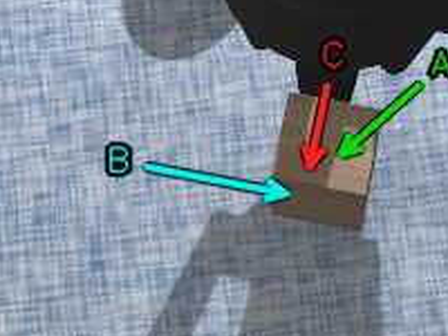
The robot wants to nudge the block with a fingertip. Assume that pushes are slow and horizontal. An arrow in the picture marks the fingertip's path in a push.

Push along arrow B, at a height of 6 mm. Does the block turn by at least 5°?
Yes.
